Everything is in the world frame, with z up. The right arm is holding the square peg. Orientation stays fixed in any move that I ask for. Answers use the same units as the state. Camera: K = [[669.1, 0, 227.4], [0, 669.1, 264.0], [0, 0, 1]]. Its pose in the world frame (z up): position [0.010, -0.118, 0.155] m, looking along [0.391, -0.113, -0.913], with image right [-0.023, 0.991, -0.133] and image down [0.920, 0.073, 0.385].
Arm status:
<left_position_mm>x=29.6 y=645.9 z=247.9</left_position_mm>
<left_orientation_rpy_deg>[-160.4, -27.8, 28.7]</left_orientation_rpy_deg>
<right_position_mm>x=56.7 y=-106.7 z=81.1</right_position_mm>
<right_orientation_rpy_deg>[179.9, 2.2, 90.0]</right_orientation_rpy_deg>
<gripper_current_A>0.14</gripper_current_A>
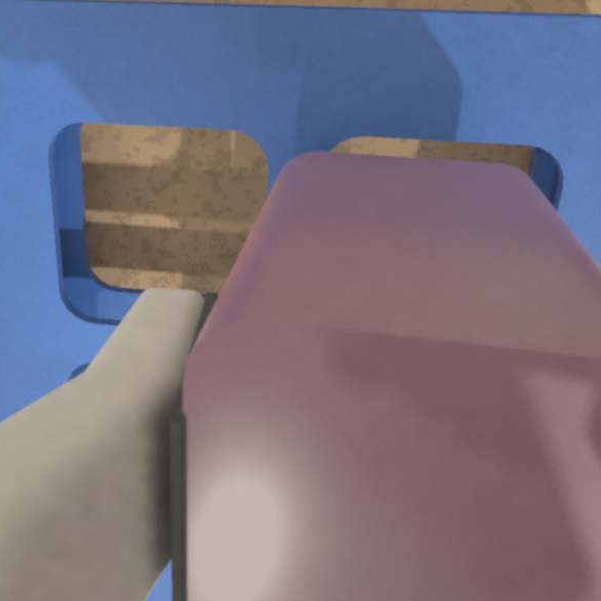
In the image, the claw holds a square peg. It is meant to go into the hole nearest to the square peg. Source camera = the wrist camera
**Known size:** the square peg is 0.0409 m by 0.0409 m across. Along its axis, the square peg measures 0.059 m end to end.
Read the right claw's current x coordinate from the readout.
56.7
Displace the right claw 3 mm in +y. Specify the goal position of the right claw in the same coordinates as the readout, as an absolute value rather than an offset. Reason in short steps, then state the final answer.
Now at x=56.7 y=-106.7 z=81.1
Move by x=0.0 y=3.0 z=0.0
x: 56.7 + 0.0 = 56.7
y: -106.7 + 3.0 = -103.7
z: 81.1 + 0.0 = 81.1
So: x=56.7 y=-103.7 z=81.1
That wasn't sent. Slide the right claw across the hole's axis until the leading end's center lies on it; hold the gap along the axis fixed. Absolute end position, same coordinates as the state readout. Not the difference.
x=57.0 y=-99.0 z=81.1
